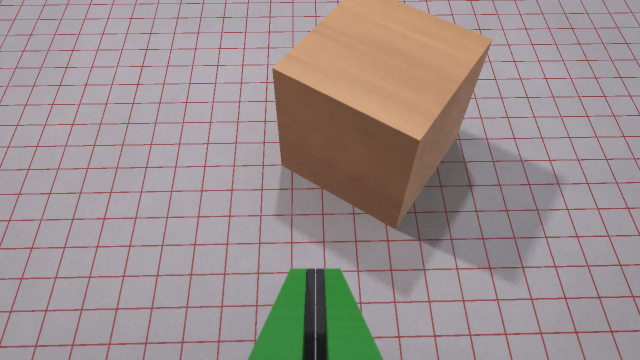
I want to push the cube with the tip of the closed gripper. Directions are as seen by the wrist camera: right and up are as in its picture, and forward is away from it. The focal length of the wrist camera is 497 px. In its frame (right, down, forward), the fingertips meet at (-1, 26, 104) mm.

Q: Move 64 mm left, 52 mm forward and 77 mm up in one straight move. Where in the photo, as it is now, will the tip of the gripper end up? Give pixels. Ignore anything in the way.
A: (112, 17)

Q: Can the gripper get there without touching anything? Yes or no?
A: Yes

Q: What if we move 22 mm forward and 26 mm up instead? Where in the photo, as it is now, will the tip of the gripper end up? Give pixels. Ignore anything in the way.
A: (316, 182)
